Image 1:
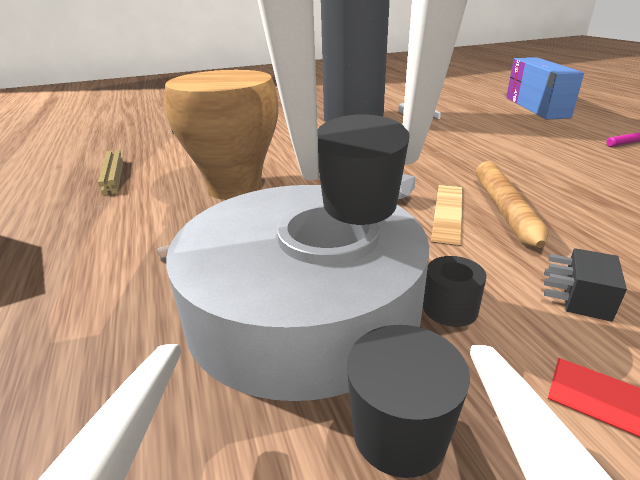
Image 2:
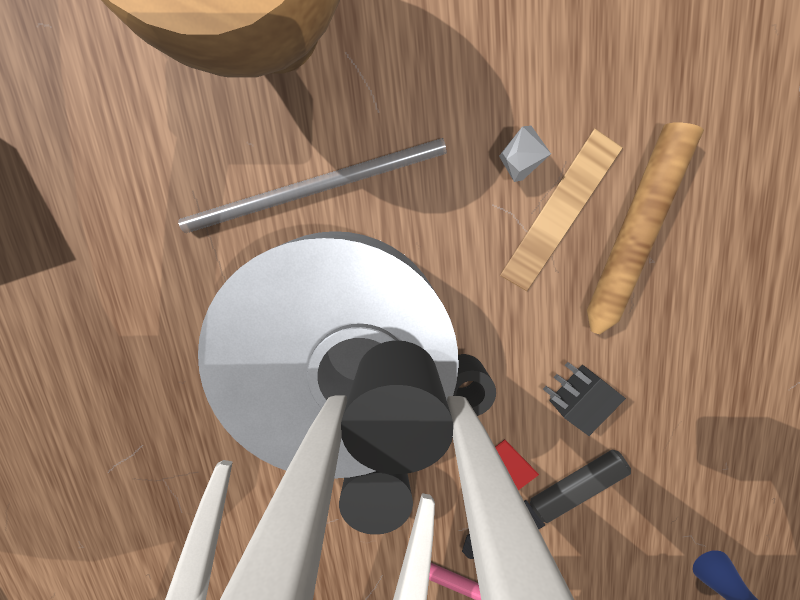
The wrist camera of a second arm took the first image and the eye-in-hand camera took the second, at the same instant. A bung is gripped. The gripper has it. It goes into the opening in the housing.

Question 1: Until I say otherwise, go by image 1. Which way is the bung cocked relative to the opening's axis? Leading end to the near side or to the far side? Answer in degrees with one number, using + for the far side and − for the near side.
9

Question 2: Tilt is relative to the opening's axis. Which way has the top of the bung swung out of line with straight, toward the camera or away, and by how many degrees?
Toward the camera, 9°

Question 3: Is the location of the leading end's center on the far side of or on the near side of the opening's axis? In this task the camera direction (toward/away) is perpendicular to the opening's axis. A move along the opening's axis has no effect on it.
Far side

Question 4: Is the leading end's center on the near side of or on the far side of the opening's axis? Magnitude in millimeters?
7.6 mm to the far side

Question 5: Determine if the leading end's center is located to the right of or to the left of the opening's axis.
Right

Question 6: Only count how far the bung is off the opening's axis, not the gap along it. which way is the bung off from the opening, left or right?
right
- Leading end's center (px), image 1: (359,202)
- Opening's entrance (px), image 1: (328,225)
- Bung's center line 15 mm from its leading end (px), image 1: (360,170)
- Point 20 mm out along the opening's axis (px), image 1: (327,179)
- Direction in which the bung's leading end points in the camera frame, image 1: [0.04, 0.76, 0.65]
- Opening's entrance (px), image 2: (359,377)
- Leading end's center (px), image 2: (397,375)
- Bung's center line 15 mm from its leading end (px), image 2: (397,401)
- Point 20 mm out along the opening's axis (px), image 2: (356,403)
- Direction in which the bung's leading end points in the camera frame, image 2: [0.01, -0.39, 0.92]
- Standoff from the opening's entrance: 6.7 mm
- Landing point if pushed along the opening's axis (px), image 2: (396,368)
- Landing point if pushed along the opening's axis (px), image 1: (359,216)
